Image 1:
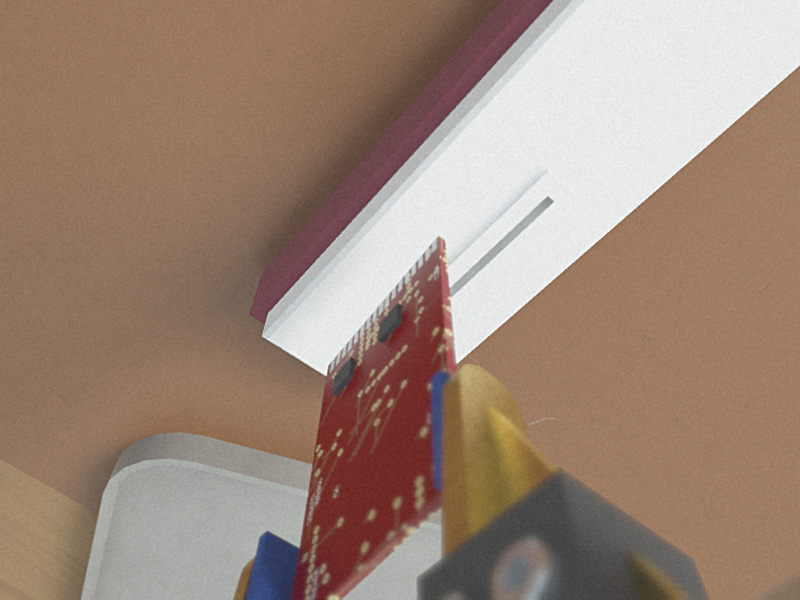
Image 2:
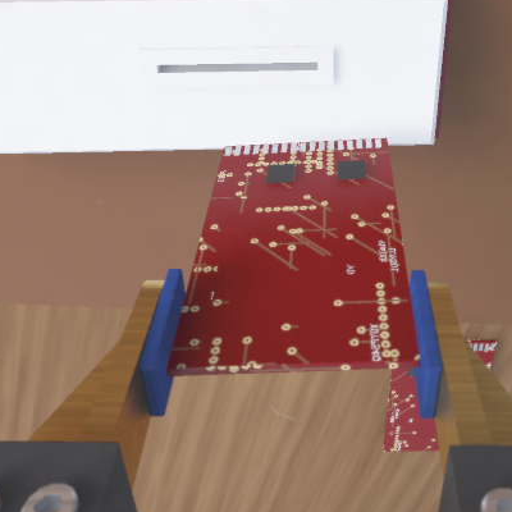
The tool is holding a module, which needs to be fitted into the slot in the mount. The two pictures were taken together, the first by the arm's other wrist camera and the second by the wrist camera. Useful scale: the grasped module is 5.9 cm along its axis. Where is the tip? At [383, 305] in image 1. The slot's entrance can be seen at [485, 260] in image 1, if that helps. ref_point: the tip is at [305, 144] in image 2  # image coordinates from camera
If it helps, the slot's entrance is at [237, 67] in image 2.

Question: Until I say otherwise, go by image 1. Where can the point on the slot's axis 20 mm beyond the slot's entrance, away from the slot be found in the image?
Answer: [493, 320]

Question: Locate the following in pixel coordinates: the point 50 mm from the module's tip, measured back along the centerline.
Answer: [372, 509]

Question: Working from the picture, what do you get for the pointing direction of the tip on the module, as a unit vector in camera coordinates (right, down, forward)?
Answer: [0.01, -0.52, 0.85]

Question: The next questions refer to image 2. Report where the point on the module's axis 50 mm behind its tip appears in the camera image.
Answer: [295, 319]

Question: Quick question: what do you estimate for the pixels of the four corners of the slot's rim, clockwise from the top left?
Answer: [156, 65], [318, 62], [318, 70], [157, 73]

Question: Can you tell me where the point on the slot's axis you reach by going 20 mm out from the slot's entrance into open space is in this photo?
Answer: [230, 108]

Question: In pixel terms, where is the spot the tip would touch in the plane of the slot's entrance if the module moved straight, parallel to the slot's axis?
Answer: [304, 119]

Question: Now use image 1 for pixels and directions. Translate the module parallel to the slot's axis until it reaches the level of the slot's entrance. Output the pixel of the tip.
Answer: [385, 271]

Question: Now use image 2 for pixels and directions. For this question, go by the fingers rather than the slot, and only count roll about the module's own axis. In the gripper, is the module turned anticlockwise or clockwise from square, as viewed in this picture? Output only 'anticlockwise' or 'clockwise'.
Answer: anticlockwise

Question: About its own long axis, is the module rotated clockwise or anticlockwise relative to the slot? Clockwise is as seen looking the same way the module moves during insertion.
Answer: Anticlockwise

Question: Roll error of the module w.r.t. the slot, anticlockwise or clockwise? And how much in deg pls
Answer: Anticlockwise, 4°

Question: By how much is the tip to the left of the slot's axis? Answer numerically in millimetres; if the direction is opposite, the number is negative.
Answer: -15.8

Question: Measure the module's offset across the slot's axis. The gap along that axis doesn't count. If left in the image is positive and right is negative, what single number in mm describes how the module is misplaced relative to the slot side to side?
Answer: -15.8 mm

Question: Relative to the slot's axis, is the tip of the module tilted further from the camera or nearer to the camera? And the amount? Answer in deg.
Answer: Nearer, 2°

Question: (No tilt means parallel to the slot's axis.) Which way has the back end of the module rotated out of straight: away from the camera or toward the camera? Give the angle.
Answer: Away from the camera, 2°

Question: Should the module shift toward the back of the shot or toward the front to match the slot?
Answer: Toward the front

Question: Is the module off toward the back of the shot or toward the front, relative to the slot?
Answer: Toward the back

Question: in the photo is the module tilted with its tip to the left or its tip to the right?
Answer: right

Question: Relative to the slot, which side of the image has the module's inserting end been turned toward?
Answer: Right
